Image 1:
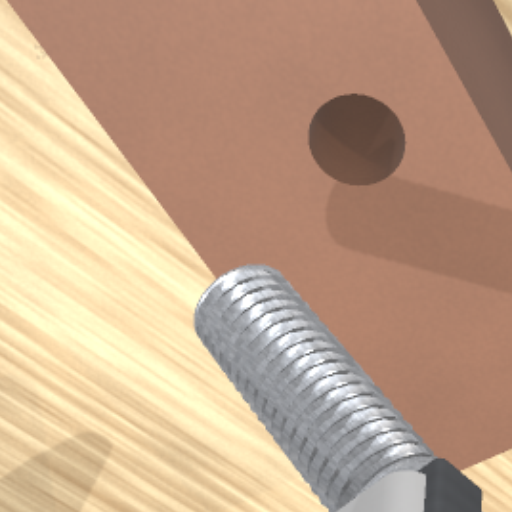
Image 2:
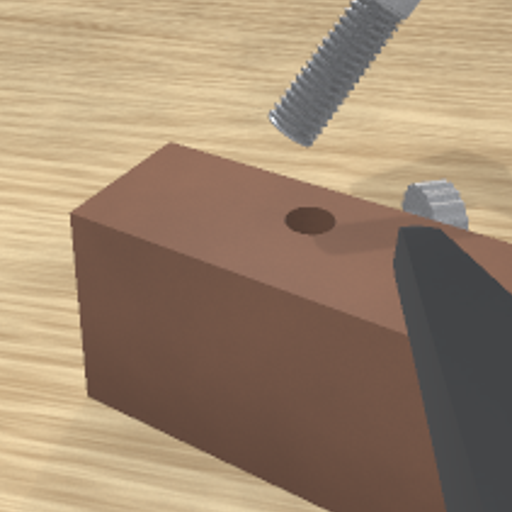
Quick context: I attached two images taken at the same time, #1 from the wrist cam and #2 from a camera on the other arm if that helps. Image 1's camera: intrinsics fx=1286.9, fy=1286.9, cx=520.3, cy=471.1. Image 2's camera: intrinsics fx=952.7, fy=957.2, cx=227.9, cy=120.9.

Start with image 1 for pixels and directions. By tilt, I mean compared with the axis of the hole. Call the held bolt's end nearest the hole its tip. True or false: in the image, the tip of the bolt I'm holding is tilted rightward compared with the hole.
False

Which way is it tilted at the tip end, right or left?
left

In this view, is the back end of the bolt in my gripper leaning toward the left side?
No

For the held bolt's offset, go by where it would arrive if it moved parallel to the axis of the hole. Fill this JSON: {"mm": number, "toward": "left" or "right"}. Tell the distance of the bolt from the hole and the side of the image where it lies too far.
{"mm": 8.8, "toward": "left"}

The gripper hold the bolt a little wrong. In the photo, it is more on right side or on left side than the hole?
Left side

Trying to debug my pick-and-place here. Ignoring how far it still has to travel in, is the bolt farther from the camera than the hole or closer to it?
Farther
